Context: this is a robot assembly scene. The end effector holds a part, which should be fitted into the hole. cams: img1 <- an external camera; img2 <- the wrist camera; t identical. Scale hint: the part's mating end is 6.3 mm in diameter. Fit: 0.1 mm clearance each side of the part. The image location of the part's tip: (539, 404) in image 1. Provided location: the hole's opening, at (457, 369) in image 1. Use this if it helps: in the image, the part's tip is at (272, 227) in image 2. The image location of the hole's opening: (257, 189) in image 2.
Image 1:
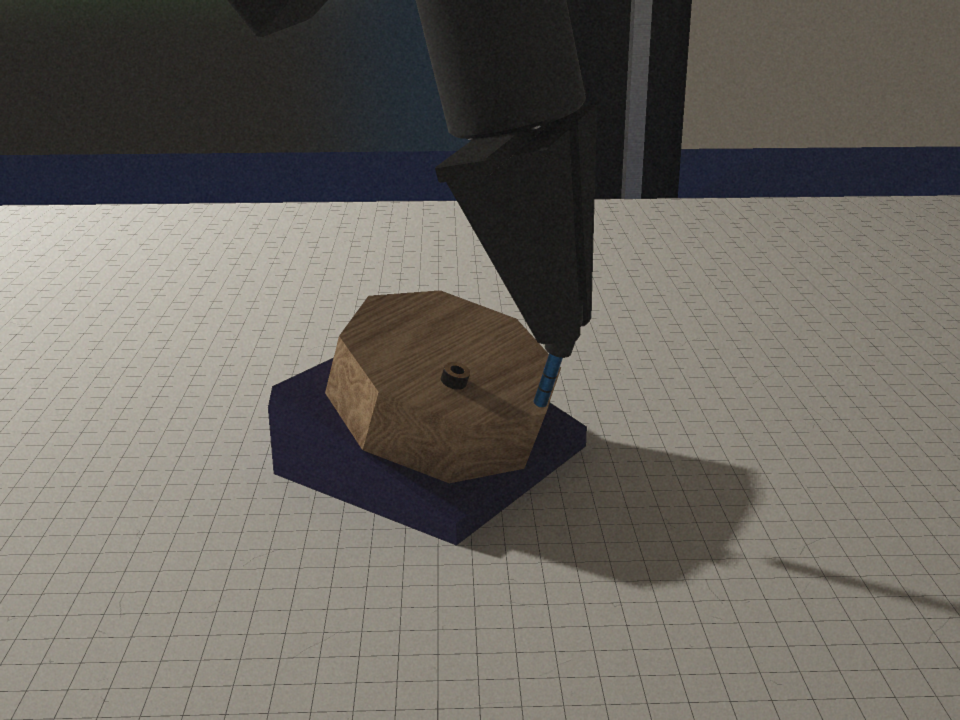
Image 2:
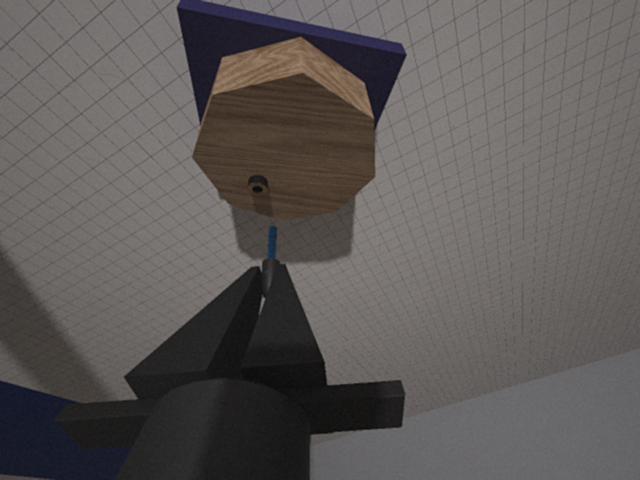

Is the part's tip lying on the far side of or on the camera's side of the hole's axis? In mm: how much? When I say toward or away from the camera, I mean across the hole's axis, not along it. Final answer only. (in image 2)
Far side, 38.9 mm
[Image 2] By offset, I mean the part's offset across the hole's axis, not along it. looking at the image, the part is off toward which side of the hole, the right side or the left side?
the right side
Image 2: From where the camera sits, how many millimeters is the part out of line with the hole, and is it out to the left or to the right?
11.7 mm, to the right
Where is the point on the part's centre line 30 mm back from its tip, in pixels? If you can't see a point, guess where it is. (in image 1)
(558, 349)
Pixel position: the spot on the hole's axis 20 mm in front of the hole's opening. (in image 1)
(468, 334)
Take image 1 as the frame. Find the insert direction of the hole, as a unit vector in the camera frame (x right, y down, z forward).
[-0.27, 0.80, 0.54]
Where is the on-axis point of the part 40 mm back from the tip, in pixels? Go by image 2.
(270, 275)
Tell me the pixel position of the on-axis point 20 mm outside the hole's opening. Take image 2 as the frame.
(255, 215)
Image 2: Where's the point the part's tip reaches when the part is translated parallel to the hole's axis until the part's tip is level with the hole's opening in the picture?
(272, 226)
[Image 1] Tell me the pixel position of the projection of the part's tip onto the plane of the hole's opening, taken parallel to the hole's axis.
(538, 406)
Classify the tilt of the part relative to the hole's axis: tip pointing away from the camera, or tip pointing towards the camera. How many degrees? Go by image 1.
0 degrees
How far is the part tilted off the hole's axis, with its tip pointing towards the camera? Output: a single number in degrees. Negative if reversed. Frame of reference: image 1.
0
